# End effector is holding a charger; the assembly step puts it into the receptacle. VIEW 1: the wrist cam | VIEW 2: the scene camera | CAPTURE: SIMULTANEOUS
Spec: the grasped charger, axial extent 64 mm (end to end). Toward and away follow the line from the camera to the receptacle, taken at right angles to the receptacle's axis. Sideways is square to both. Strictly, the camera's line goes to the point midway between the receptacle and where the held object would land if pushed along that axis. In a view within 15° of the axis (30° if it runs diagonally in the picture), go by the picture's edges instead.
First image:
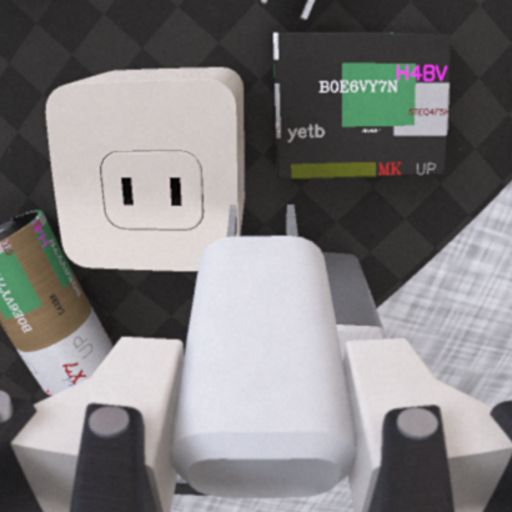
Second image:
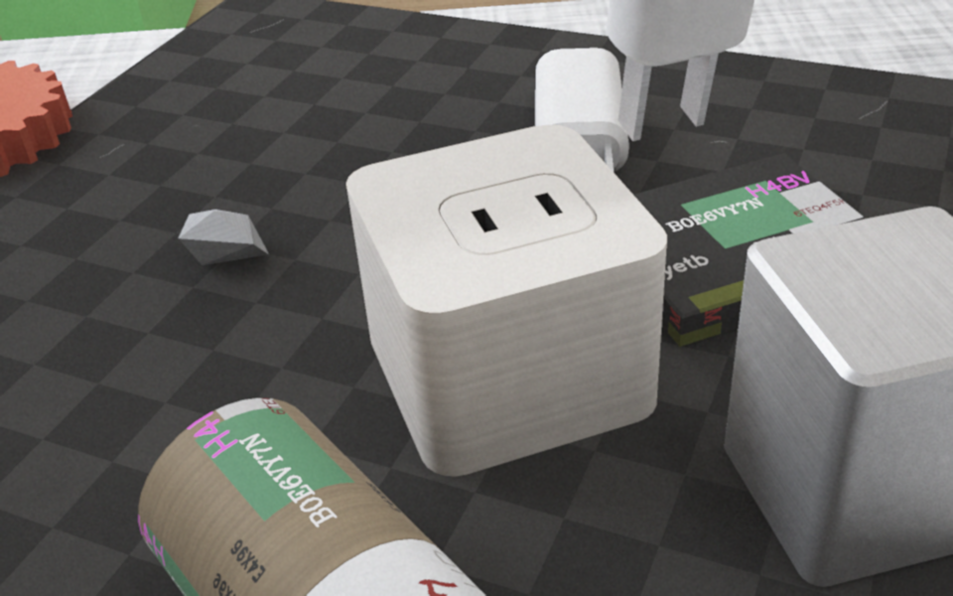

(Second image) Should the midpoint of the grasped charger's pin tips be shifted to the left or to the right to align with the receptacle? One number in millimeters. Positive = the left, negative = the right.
26
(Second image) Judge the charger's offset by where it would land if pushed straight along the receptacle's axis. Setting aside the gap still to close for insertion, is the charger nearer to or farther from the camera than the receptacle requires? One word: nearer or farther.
farther
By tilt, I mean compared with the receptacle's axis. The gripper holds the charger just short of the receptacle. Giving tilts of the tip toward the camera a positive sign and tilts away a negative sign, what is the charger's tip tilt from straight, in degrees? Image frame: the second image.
-9°
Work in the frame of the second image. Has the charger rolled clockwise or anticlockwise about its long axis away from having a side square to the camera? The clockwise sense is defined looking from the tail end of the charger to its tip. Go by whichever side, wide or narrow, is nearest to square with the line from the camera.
Anticlockwise
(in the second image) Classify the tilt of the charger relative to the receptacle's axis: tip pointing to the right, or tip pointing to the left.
Left
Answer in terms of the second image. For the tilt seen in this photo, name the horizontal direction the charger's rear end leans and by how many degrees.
Right, 5°
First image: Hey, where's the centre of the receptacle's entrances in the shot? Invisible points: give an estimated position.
[151, 191]
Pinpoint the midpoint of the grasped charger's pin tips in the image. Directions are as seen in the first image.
[261, 215]
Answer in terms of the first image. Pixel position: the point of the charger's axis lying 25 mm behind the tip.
[262, 287]
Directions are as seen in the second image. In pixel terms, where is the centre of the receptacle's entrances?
[516, 212]
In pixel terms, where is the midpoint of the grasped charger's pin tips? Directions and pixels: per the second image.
[660, 124]
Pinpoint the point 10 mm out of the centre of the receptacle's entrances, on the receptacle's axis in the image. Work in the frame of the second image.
[514, 165]
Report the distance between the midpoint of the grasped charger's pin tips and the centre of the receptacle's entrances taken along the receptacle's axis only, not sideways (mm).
12
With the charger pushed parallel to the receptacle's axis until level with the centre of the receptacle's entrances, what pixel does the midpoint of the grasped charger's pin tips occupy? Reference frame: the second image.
[657, 181]
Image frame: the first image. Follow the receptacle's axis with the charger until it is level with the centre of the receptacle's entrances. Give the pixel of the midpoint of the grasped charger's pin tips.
[262, 197]
